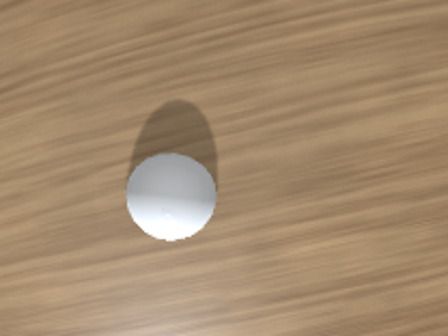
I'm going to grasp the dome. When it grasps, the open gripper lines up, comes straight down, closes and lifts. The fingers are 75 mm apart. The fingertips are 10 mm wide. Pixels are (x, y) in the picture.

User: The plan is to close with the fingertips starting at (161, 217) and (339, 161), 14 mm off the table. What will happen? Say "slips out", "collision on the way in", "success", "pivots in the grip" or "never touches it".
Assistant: collision on the way in
